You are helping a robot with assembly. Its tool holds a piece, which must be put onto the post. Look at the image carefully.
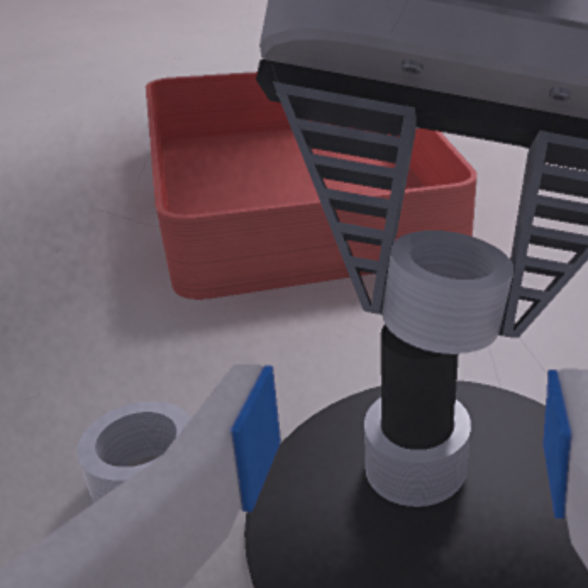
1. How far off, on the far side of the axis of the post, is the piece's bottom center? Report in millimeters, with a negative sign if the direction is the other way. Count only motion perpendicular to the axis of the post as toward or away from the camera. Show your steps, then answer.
Bottom at [440, 320], post at [420, 333]
Gap along the axis ≈ 5.4 mm
Pushed straight on, it lands at [440, 336]
Its miss has a component of 2.0 px nearer to the camera
Scale that way ≈ 2.3 px/mm
Offset = 2.0 / 2.3 = 0.9 mm
Final answer: -0.9
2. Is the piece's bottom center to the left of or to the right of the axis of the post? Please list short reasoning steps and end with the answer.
Bottom at [440, 320], post at [420, 333]
Gap along the axis ≈ 5.4 mm
Pushed straight on, it lands at [440, 336]
Its miss has a component of 19.7 px to the right
Scale that way ≈ 3.8 px/mm
Offset = 19.7 / 3.8 = 5.2 mm
Final answer: Right
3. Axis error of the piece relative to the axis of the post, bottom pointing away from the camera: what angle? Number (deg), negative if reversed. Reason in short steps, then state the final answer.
If it were straight, the piece would be seen about 54° from end-on
It's seen about 59° from end-on
Its back end leans 59 - 54 = 5° further from the camera, so its bottom points nearer to the camera
Final answer: -5
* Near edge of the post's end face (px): [418, 359]
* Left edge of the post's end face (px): [380, 332]
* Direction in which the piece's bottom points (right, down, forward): [-0.16, 0.85, 0.50]
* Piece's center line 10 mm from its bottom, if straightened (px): [442, 288]
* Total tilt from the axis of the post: 8 degrees
